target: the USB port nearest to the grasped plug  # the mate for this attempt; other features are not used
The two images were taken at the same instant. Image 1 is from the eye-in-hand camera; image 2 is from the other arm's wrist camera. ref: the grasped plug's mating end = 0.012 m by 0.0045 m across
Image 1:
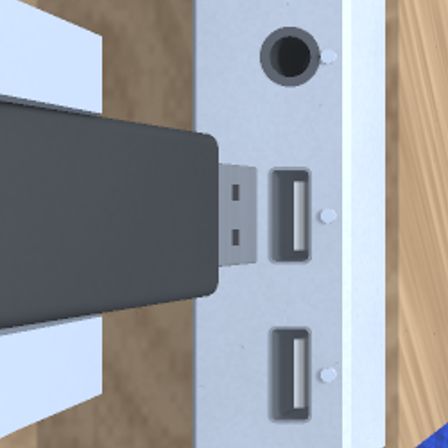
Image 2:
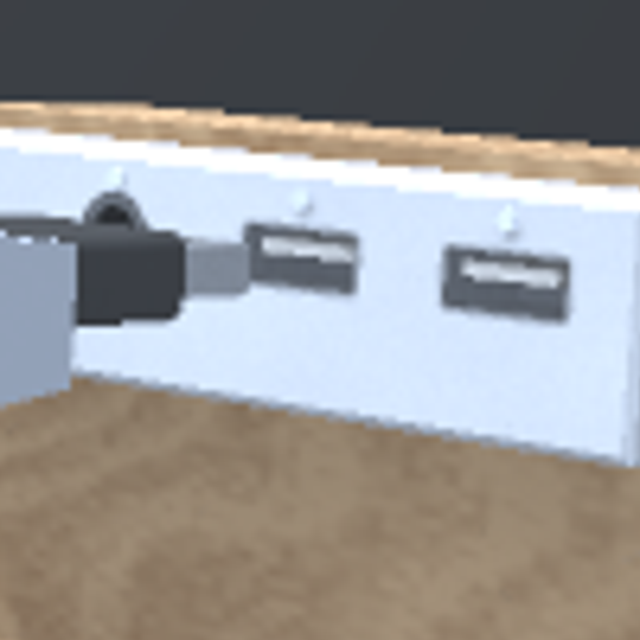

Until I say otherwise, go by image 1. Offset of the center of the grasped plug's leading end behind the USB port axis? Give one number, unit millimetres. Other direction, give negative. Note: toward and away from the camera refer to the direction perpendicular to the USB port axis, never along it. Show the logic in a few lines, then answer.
Image 1: tip at (240, 215), USB port at (290, 215)
Image 2: tip at (196, 262), USB port at (299, 258)
Let g be the gap along the axis, d the offset away from image 1's camera, and s the offset downward in image 1
s ≈ -0.1 mm
In image 1 it looks 5.7 mm out along the axis: 0.4 g + 0.92 d = 5.7
In image 2 it looks 8.8 mm out along the axis: 0.61 g + 0.11 d - 0.79 s = 8.8
Solving: g = 14.3 mm, d = 0.0 mm
=> 0.0
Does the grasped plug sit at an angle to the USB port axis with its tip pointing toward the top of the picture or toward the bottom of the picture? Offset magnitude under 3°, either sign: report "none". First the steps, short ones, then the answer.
Tip at (240, 215)
30 mm back along its center line: (84, 215)
If it were straight, that would be at (84, 215)
The difference has a component of 0.0 px toward the bottom of the picture
At about 10.63 px/mm, that's 0.0 / 10.63 = 0.0 mm
Its back end leans asin(0.0 / 30) = 0° that way
=> none
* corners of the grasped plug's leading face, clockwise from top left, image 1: (222, 166), (258, 166), (258, 263), (222, 263)
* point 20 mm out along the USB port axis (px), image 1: (217, 215)
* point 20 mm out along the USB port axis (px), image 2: (155, 265)
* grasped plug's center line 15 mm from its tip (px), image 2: (80, 268)
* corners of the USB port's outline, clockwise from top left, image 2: (245, 223), (357, 236), (354, 294), (242, 280)
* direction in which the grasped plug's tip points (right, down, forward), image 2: [0.64, -0.04, 0.77]
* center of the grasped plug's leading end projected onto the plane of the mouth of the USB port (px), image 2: (298, 258)
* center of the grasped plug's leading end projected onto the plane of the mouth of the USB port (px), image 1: (290, 215)
